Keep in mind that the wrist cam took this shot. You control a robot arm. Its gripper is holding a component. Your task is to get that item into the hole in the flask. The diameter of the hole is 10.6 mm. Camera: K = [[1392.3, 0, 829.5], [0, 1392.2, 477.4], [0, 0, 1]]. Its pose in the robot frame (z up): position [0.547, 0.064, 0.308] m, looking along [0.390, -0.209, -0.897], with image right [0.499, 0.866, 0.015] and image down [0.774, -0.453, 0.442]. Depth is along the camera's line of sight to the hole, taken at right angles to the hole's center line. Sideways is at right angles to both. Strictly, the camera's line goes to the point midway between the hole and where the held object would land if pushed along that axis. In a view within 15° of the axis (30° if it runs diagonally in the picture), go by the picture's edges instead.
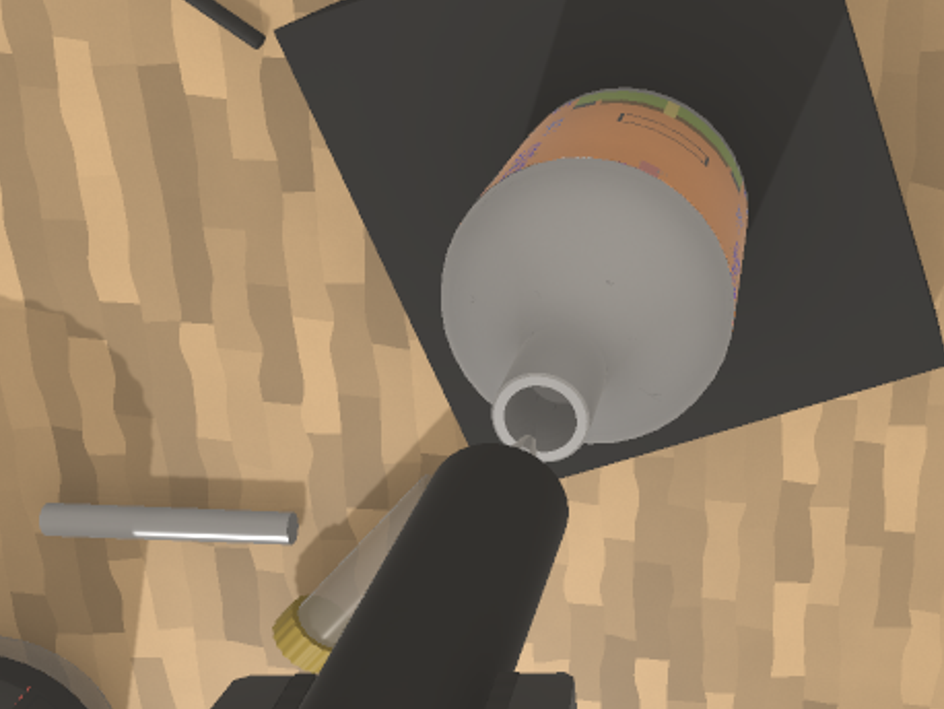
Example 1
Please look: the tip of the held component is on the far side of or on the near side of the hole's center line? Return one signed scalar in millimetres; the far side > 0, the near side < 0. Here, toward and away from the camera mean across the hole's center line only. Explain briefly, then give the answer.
Leading end at (528, 441), hole at (540, 419)
Gap along the axis ≈ 9.2 mm
Pushed straight in, it lands at (540, 415)
Its miss has a component of 3.7 px to the near side
Scale that way ≈ 6.16 px/mm
Offset = 3.7 / 6.16 = 0.6 mm
Answer: -0.6
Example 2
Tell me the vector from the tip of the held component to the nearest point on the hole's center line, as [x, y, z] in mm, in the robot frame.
[0.6, -0.3, 0.0]
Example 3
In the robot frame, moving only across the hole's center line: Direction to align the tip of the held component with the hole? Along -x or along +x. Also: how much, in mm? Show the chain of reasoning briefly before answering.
Move right ≈ 0.3 mm, along [0.83, 0.56, 0.00]
Move to the far side ≈ 0.6 mm, along [0.56, -0.83, 0.00]
x: 0.3 × 0.83 + 0.6 × 0.56 = 0.6 mm
Answer: +x, 0.6 mm
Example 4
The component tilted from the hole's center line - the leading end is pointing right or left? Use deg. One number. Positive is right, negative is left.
1
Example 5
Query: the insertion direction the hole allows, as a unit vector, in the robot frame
[0.00, 0.00, -1.00]
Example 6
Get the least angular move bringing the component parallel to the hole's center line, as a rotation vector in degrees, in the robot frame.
[-1, 0, 0]
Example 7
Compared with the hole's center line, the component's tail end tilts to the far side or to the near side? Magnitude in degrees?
Far side, 1°
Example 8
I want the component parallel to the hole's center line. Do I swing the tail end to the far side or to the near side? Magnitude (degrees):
Near side, 1°
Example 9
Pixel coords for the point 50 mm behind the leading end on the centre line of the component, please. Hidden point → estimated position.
(436, 639)
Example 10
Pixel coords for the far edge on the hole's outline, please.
(527, 448)
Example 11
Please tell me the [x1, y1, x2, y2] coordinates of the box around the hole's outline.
[503, 385, 576, 451]
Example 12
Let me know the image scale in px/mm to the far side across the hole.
6.2
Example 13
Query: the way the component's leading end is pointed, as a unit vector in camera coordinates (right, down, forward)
[0.01, -0.45, 0.89]
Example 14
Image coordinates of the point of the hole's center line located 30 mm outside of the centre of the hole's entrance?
(499, 514)
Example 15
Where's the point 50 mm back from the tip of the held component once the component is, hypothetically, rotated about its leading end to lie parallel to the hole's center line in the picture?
(445, 635)
